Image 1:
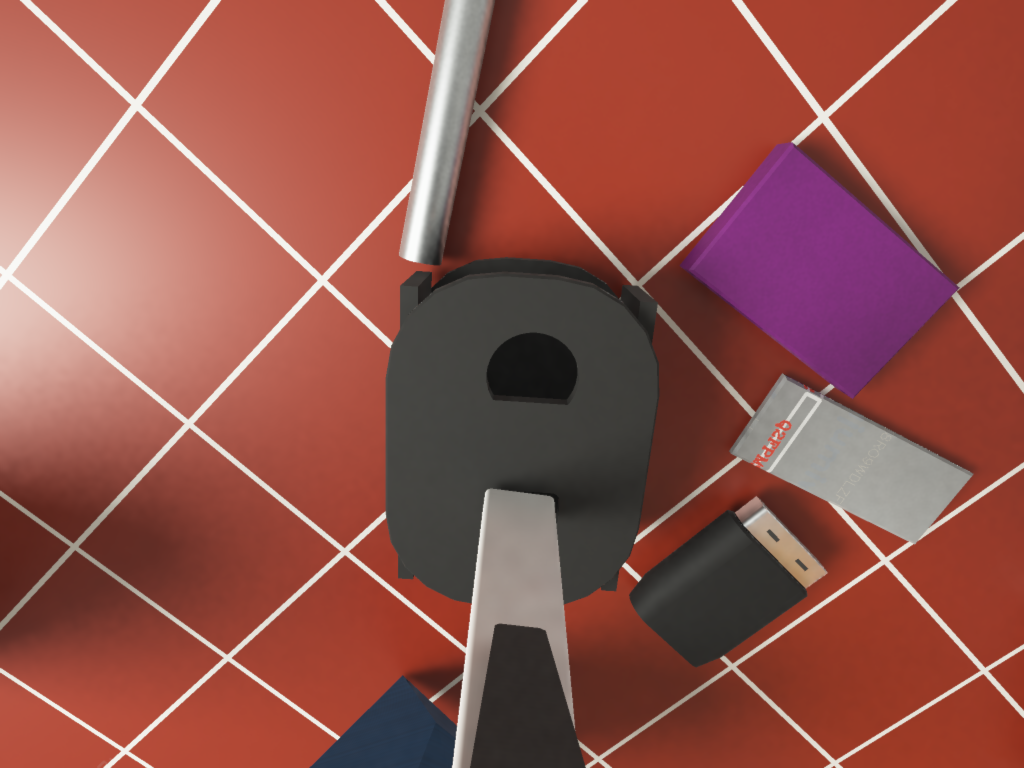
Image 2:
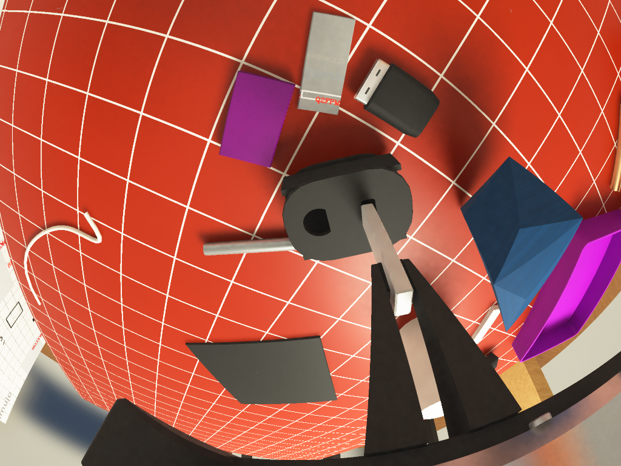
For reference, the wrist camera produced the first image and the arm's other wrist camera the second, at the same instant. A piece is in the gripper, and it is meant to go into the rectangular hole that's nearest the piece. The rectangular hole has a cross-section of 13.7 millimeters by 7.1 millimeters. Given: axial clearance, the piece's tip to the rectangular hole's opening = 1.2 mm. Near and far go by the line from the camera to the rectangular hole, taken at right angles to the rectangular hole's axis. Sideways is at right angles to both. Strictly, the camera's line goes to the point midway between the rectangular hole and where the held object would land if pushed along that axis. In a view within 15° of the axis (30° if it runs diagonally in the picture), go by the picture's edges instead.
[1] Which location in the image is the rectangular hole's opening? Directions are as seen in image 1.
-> (522, 508)
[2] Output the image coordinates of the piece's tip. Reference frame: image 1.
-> (518, 504)
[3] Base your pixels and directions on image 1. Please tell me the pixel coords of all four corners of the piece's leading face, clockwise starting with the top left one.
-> (489, 489), (551, 497), (547, 520), (485, 512)
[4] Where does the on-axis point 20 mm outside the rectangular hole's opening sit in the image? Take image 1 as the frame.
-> (523, 575)
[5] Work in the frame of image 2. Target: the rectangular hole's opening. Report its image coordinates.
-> (369, 211)
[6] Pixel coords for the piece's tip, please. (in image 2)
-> (367, 214)
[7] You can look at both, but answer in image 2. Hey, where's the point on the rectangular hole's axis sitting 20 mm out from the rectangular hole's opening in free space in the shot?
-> (378, 234)
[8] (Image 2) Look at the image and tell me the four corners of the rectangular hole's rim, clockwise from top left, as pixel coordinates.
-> (360, 201), (374, 198), (378, 221), (364, 224)
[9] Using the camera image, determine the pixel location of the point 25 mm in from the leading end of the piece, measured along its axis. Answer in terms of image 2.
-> (380, 245)
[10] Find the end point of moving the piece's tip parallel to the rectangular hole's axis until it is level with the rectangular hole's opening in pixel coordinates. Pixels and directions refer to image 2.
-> (367, 213)
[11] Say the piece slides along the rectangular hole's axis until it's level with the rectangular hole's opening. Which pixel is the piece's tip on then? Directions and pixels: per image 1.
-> (518, 501)
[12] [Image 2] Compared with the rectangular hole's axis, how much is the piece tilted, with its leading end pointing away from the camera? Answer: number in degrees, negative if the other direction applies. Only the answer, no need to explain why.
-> -1
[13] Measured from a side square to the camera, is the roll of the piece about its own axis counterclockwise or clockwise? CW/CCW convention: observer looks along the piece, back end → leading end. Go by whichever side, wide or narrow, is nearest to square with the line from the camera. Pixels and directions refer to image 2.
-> clockwise
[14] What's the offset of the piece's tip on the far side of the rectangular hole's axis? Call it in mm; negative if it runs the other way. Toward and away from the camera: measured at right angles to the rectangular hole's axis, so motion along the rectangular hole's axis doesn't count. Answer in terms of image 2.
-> 0.5
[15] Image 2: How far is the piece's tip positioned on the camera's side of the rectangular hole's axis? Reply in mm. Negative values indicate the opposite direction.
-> -0.5
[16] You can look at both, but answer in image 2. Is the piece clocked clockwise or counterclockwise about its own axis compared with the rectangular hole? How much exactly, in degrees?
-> 4° clockwise
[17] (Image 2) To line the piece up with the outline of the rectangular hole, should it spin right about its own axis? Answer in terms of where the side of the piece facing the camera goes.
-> no
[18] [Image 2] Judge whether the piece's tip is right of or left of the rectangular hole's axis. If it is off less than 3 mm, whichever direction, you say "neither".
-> neither
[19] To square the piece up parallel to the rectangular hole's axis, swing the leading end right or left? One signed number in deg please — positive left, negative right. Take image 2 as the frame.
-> -1
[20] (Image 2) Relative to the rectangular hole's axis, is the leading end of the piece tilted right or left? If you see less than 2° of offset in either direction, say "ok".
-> ok
